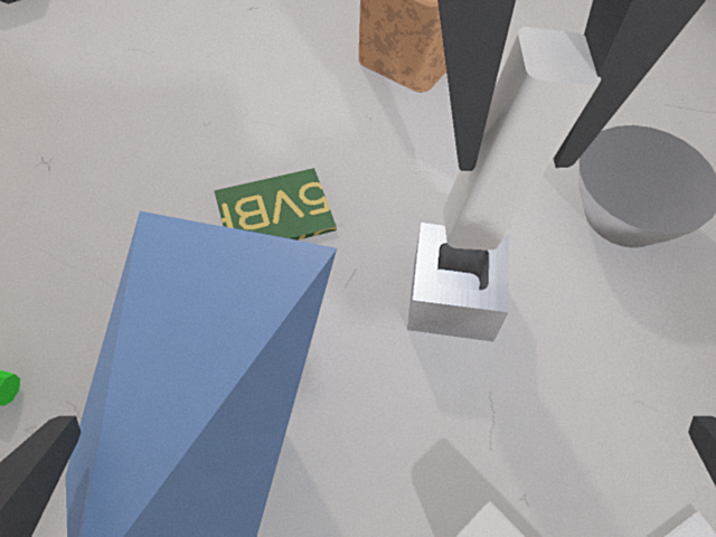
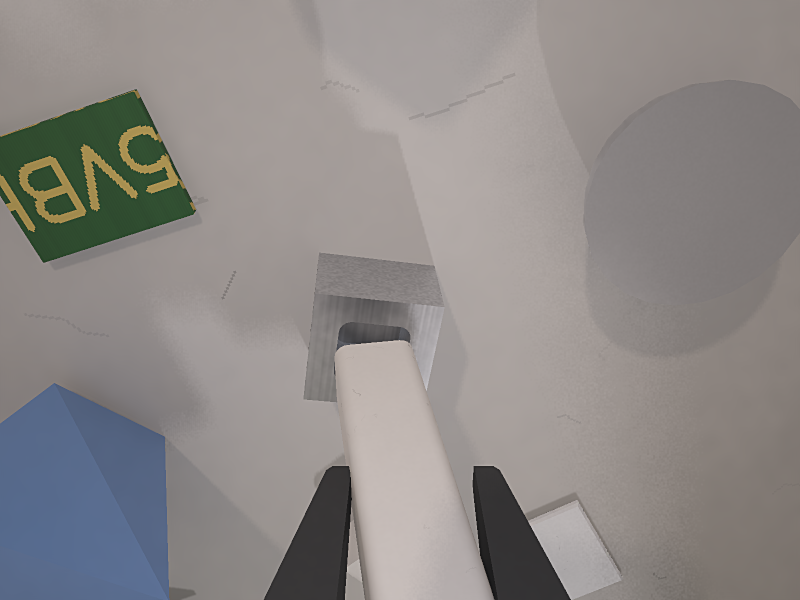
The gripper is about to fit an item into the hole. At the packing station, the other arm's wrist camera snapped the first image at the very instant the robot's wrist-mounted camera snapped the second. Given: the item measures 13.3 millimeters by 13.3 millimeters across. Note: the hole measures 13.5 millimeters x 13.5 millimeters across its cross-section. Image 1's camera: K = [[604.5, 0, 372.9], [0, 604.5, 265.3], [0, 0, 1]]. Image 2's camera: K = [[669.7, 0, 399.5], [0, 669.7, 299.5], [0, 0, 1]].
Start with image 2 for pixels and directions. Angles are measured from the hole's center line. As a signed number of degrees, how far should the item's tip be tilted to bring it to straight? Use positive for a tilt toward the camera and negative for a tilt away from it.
-2°
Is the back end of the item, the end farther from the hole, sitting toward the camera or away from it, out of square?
Away from it
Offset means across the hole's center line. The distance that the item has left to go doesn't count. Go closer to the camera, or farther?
Farther.
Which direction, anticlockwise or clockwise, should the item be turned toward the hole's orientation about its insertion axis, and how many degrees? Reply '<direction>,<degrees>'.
clockwise,9
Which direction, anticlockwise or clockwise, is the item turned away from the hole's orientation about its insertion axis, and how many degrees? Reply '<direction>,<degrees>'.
anticlockwise,9
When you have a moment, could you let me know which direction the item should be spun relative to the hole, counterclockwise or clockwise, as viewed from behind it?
Clockwise
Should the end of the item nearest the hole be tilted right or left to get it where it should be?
right
